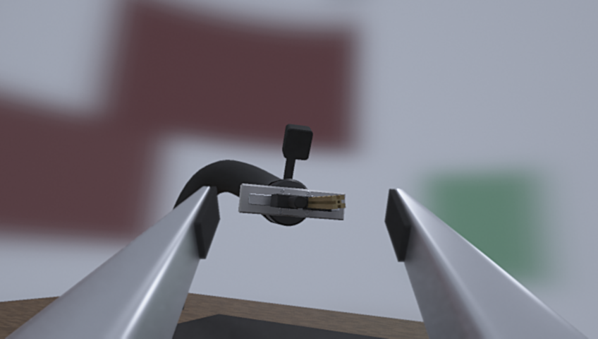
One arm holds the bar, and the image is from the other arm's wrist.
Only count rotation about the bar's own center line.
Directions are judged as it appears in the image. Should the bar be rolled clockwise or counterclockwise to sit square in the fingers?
Clockwise
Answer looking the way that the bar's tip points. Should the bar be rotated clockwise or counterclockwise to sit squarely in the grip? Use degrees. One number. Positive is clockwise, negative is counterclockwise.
-10.6
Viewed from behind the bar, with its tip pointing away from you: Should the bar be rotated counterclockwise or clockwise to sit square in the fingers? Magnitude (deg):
10.6° counterclockwise
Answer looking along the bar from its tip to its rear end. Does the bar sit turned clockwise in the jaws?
No
